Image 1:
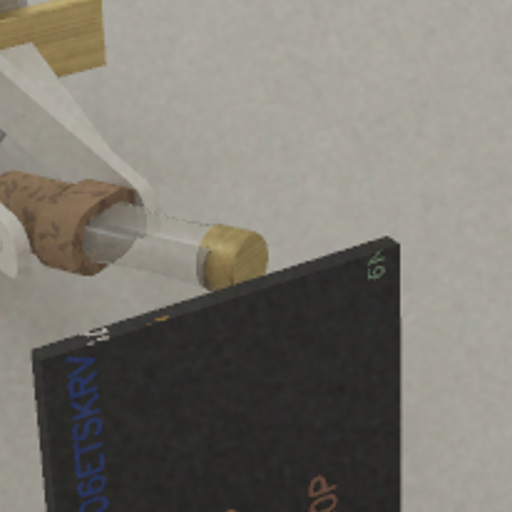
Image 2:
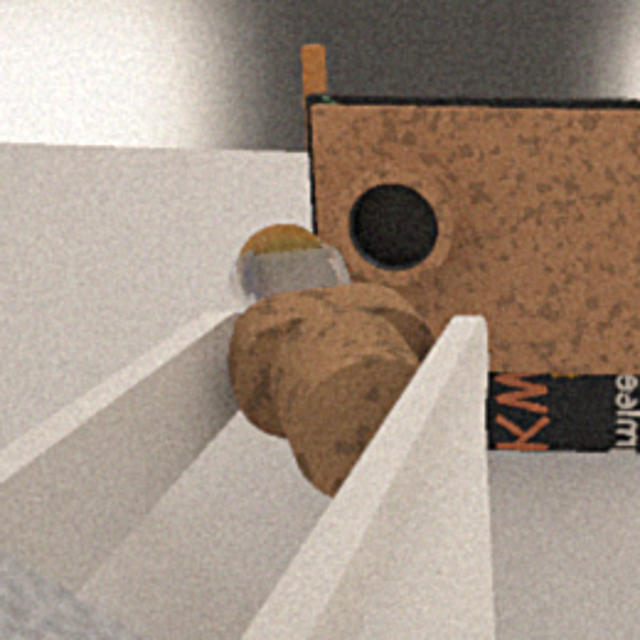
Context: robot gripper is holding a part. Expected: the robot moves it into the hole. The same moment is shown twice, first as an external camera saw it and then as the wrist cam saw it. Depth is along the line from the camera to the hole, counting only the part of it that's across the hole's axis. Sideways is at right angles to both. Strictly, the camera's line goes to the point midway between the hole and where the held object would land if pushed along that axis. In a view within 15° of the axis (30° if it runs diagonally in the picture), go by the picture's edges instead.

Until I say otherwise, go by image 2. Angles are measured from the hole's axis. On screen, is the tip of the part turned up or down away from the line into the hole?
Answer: up
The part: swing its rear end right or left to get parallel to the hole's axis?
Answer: Left
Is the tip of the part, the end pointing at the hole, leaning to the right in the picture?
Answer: No
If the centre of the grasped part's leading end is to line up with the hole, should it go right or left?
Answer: Right
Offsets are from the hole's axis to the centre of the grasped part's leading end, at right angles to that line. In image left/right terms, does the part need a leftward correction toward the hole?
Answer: No
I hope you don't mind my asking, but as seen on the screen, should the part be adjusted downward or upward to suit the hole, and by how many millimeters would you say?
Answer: Downward, 0.7 mm
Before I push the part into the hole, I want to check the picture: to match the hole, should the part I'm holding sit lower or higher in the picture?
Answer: lower
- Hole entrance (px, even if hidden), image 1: (278, 344)
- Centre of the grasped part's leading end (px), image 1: (250, 265)
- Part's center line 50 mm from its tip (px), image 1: (70, 222)
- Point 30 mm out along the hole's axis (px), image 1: (207, 284)
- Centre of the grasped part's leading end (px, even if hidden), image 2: (282, 264)
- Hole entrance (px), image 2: (393, 227)
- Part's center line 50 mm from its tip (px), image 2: (340, 373)
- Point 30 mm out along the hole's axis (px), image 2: (351, 267)
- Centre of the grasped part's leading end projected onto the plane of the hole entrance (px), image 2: (334, 223)
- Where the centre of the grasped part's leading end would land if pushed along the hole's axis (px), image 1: (326, 325)
